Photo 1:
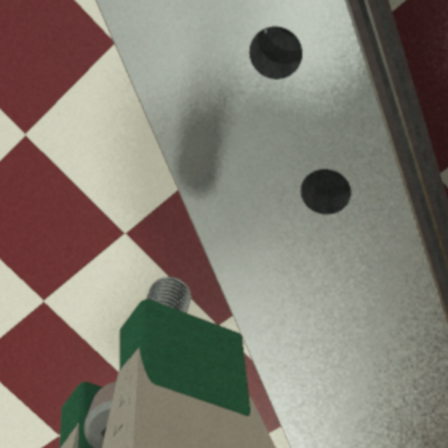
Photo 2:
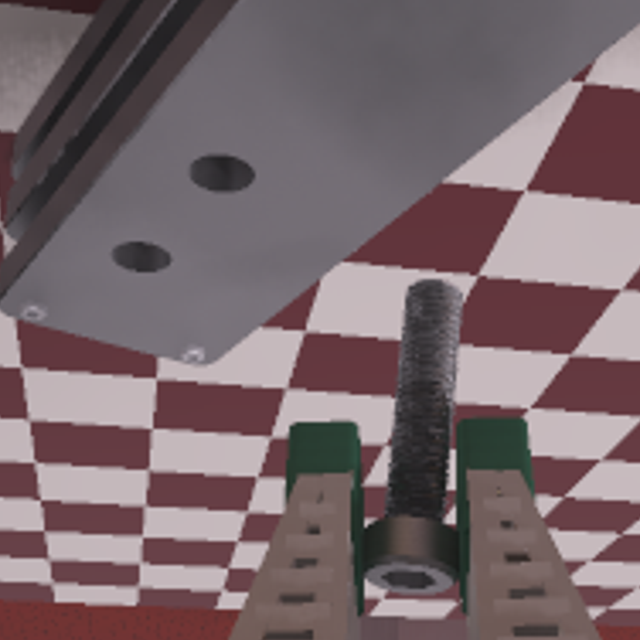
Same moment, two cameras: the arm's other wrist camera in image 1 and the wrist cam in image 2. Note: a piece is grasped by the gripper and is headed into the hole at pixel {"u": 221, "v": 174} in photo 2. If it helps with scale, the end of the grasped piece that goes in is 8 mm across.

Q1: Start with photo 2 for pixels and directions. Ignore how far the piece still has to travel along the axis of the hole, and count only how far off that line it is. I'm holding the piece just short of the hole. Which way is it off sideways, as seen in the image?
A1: Right.

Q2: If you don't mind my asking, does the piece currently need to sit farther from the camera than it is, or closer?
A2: closer

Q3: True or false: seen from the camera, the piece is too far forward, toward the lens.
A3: False

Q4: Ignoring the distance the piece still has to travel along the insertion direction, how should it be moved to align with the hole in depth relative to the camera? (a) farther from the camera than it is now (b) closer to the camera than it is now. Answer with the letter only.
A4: b

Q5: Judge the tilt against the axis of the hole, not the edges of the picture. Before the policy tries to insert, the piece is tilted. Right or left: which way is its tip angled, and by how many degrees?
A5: Right, 6 degrees

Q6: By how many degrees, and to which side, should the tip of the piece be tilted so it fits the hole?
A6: 6° to the left

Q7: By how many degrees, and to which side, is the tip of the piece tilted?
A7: 6° to the right

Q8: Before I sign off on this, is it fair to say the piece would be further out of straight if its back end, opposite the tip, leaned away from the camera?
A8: No

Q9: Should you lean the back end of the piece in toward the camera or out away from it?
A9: away
